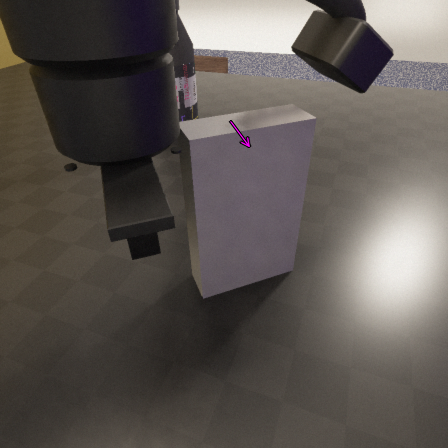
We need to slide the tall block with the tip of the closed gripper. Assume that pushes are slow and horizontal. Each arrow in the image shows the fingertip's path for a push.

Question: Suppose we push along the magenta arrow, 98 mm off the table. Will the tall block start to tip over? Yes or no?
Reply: Yes
